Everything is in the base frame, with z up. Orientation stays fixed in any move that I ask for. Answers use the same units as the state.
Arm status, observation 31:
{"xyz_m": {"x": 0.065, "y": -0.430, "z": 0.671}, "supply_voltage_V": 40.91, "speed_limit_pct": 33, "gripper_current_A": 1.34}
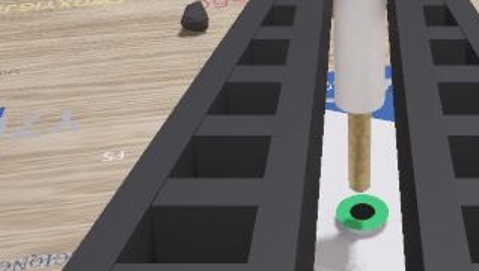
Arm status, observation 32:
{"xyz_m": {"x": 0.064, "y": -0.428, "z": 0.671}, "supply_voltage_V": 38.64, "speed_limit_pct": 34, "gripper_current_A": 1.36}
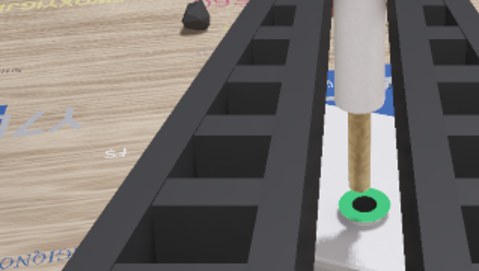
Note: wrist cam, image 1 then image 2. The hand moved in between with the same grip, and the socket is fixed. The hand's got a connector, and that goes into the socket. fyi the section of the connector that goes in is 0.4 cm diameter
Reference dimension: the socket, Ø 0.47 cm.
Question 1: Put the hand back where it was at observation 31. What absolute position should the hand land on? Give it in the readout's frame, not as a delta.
{"x": 0.065, "y": -0.430, "z": 0.671}
